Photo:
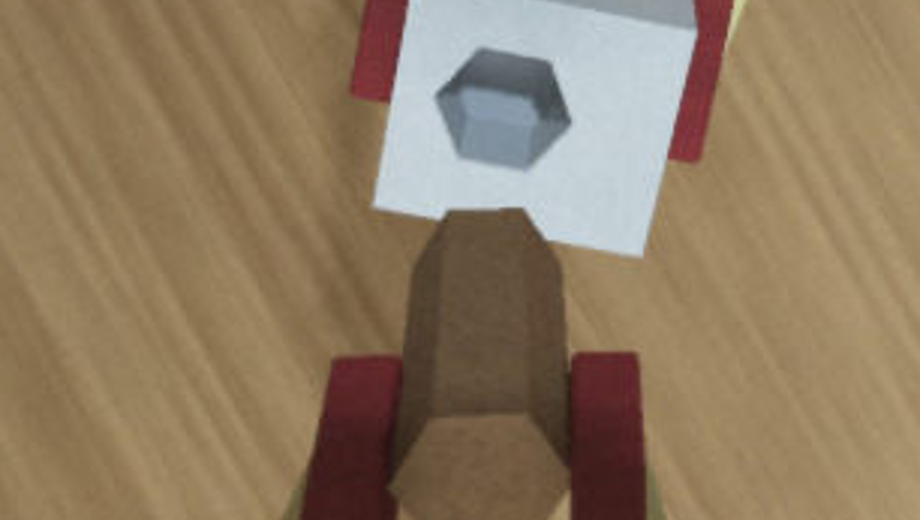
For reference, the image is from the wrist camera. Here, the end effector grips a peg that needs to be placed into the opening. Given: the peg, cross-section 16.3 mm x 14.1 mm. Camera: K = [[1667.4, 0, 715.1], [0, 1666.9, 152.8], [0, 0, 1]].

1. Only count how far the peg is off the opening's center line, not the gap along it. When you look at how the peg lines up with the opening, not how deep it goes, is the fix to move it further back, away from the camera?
No

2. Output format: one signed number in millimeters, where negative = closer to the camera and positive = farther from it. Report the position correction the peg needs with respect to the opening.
-6.2

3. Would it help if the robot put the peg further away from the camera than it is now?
No

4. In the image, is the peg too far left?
No

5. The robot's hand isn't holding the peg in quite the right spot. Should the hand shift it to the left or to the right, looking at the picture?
It should shift it to the left.

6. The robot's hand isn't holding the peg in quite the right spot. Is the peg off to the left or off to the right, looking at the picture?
It's off to the right.

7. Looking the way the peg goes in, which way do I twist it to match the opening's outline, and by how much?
Clockwise, 12°

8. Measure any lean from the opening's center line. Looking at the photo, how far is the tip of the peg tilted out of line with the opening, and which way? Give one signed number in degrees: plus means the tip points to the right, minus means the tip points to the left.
-3°
